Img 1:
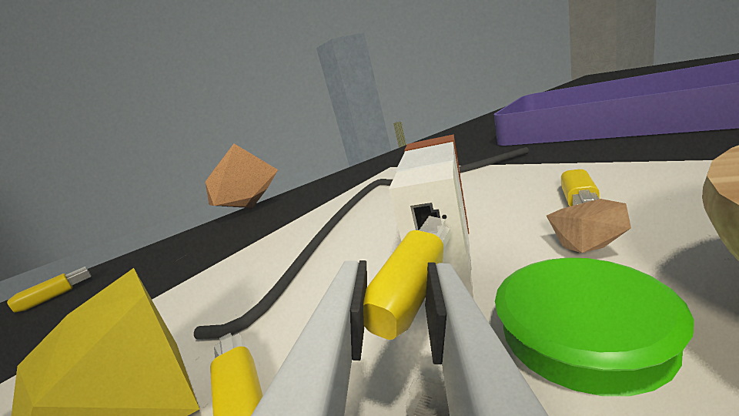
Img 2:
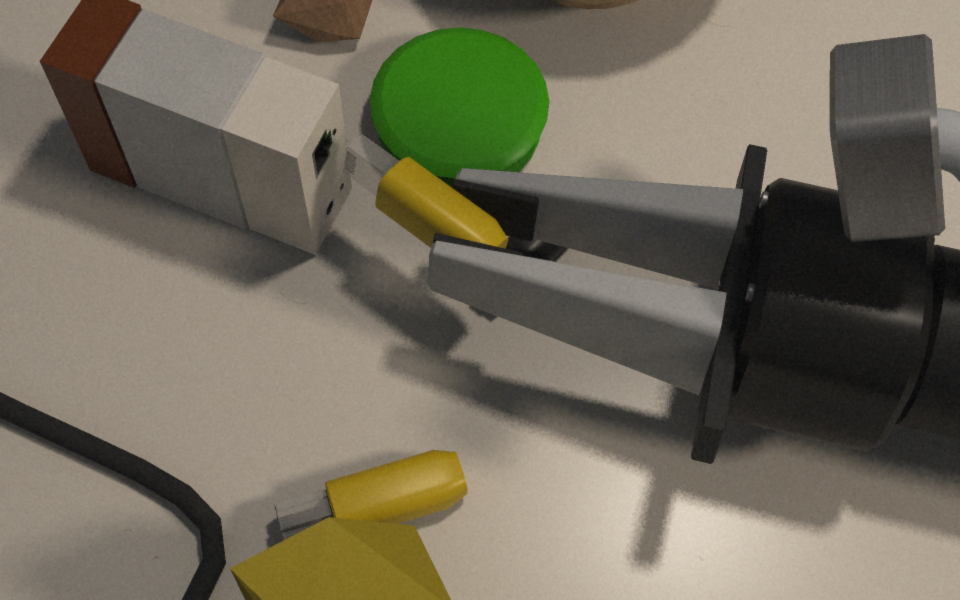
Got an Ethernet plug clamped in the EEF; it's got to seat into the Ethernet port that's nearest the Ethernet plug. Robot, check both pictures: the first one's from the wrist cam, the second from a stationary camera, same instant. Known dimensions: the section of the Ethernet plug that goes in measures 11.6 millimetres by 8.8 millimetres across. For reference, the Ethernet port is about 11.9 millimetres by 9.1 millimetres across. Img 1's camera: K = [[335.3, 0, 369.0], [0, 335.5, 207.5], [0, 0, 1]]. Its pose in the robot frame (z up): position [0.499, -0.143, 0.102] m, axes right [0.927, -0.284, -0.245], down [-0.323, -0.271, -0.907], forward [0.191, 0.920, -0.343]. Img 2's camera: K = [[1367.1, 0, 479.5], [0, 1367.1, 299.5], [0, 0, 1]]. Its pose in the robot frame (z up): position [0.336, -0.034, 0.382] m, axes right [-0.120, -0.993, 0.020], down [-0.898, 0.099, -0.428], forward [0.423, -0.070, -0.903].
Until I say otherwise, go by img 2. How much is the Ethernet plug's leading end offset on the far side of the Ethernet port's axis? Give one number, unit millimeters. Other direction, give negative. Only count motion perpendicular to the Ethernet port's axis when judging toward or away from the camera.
4
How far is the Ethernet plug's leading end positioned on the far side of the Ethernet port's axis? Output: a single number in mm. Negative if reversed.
4
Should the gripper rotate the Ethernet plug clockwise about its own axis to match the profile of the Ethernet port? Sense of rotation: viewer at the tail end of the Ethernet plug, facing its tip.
No
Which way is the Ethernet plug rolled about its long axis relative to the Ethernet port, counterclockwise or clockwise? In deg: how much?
Clockwise, 14°
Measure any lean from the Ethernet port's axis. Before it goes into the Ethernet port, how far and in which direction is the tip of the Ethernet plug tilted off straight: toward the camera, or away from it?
7° away from the camera
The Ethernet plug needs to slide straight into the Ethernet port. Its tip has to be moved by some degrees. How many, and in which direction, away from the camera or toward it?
7 degrees, toward the camera.
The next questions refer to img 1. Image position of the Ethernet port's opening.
[424, 219]
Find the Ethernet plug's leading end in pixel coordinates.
[436, 229]
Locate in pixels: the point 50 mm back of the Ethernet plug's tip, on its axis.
[383, 314]
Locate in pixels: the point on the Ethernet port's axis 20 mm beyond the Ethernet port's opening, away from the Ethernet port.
[420, 242]
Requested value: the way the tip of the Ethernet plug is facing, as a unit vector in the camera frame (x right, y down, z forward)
[0.46, -0.43, 0.77]
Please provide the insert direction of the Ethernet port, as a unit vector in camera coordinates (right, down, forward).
[0.22, -0.40, 0.89]
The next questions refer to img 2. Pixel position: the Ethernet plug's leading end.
[352, 152]
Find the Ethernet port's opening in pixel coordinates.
[321, 154]
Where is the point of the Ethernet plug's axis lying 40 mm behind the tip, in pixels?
[459, 230]
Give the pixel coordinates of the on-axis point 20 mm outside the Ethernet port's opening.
[384, 178]
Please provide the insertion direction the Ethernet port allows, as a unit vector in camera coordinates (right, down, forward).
[-0.92, -0.36, 0.15]
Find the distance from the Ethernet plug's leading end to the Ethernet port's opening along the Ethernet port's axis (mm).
7 mm
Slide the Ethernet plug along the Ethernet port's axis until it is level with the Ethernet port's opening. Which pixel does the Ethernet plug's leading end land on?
[329, 144]
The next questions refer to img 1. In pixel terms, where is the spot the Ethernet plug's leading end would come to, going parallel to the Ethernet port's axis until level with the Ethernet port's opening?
[437, 222]
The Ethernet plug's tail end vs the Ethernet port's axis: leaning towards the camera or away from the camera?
Away
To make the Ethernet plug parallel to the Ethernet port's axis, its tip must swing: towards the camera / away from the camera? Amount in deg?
Away, 5°
